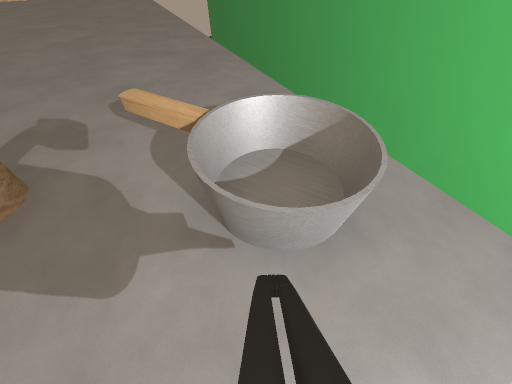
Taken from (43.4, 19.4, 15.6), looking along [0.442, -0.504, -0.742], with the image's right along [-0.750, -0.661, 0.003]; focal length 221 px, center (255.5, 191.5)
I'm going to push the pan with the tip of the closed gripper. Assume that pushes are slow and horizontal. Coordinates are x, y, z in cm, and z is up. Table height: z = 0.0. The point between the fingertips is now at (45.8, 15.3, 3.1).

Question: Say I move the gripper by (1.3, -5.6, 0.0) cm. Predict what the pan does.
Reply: It slides, and turns counterclockwise by about 10° (seen from above).
